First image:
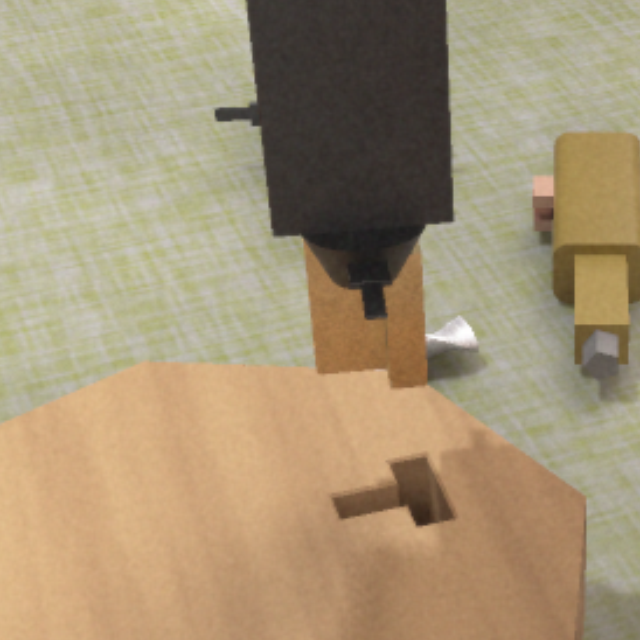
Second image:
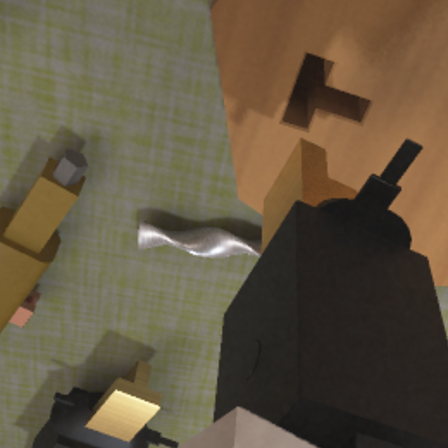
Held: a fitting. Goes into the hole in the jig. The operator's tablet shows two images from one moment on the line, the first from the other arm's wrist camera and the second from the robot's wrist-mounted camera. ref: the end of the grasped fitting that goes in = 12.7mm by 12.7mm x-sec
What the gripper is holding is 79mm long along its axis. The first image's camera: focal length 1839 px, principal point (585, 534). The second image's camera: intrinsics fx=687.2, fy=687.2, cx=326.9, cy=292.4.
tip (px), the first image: (369, 360)
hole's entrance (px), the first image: (388, 495)
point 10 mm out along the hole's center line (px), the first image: (383, 430)
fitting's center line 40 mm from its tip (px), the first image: (345, 52)
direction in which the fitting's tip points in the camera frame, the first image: [-0.02, 0.74, 0.67]
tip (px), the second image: (317, 183)
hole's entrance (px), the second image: (330, 101)
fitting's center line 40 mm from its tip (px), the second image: (327, 372)
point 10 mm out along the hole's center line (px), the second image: (332, 131)
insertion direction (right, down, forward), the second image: [-0.03, -0.69, 0.72]
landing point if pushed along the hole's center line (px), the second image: (315, 132)
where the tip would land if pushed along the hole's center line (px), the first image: (377, 464)

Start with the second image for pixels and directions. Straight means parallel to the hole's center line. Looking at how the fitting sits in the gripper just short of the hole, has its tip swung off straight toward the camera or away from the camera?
Its tip has swung 2° away from the camera.

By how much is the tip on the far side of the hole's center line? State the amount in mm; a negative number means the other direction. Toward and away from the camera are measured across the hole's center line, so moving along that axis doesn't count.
6

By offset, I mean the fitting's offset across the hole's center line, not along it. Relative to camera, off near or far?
Far

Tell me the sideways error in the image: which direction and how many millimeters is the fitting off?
Left, 3 mm

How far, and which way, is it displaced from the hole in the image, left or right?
3 mm left

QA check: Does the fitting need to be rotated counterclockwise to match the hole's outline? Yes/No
Yes
